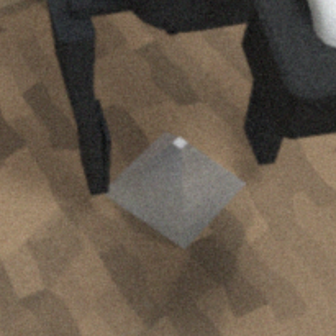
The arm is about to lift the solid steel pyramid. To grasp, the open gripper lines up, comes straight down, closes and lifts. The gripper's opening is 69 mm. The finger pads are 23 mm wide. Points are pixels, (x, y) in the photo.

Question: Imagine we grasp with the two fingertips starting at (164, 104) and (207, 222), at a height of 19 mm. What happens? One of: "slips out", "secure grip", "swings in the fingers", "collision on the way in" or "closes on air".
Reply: slips out
